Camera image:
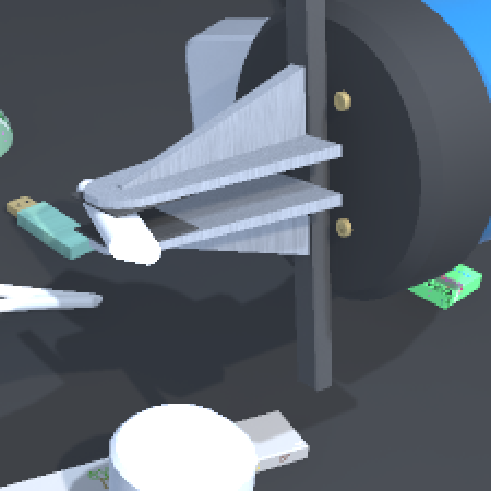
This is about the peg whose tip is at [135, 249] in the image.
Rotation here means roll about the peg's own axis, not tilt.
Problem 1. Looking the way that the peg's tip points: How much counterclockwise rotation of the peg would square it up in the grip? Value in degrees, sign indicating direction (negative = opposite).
-22

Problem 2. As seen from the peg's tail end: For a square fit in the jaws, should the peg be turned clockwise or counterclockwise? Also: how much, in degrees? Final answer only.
22° clockwise
